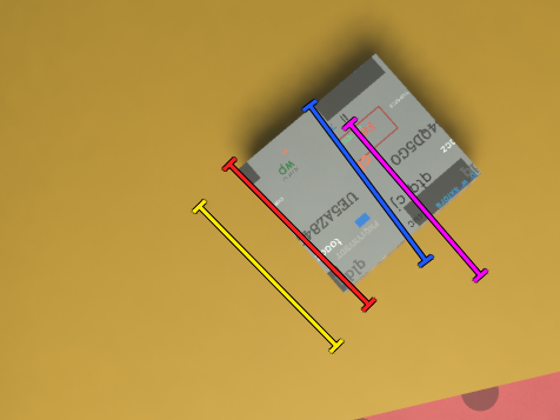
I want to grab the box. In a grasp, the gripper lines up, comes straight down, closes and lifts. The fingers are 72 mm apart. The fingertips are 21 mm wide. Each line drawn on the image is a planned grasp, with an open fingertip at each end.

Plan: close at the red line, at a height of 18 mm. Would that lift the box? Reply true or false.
true
